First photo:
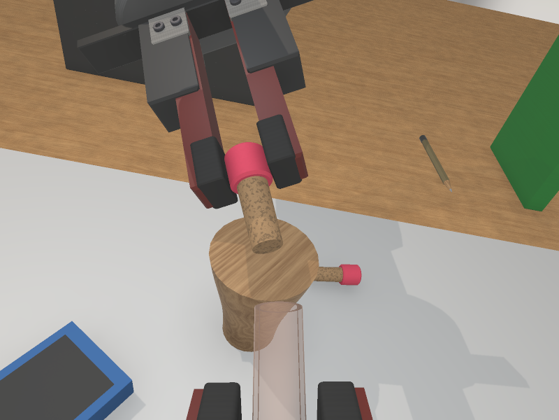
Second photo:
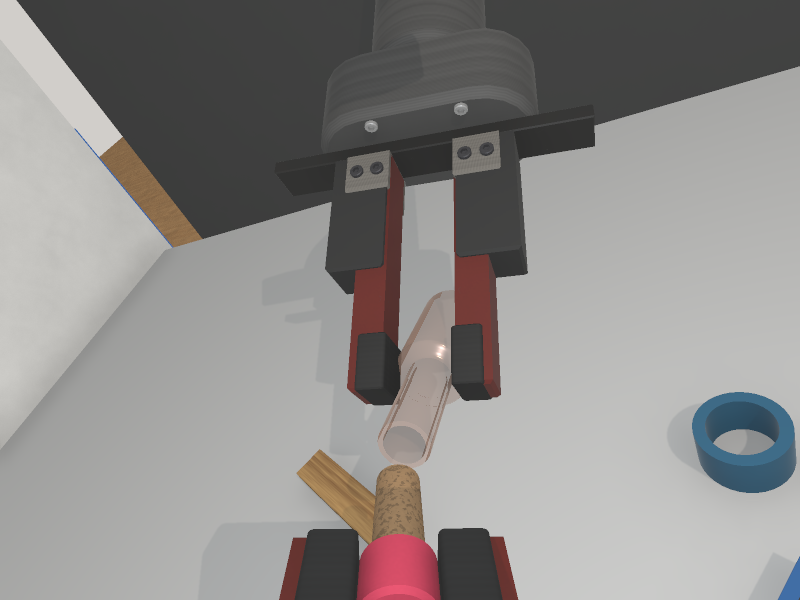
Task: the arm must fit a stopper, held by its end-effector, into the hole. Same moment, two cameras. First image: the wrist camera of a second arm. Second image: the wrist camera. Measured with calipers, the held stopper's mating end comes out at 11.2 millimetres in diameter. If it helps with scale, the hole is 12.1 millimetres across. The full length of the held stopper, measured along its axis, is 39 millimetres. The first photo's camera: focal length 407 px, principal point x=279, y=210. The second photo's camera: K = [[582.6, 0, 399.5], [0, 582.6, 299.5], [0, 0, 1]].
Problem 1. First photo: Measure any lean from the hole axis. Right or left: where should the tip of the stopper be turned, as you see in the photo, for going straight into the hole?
left

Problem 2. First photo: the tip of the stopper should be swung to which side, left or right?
left

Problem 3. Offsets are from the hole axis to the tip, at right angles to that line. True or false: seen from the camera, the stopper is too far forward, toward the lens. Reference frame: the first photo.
True

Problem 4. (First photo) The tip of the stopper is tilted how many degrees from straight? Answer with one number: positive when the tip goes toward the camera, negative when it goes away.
+2°

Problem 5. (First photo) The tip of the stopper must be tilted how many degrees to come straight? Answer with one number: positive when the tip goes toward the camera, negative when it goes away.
-2°

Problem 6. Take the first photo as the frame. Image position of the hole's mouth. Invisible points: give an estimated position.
x=278, y=307

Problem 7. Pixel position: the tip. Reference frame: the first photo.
x=267, y=247

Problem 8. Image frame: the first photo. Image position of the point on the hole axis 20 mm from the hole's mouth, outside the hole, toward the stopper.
x=278, y=247

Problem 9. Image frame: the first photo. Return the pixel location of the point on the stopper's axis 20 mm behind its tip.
x=255, y=196

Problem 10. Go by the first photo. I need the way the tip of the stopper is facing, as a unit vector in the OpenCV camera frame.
[0.24, 0.85, -0.47]

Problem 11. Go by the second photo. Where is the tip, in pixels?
x=398, y=482

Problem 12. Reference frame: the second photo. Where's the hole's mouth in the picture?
x=404, y=444

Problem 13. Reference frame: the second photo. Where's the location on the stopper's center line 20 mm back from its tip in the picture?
x=398, y=544

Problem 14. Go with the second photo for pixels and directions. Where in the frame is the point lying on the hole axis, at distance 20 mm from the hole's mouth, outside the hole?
x=385, y=492

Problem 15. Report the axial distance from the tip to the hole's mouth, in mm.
19

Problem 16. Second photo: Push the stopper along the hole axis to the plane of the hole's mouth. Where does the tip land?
x=414, y=437

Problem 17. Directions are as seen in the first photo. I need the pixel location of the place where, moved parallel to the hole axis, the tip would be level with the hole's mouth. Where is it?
x=267, y=305

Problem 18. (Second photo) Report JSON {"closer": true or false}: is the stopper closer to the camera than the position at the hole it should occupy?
{"closer": true}

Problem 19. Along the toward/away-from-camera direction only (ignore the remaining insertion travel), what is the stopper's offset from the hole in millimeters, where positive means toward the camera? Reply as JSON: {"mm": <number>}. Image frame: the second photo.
{"mm": 4}
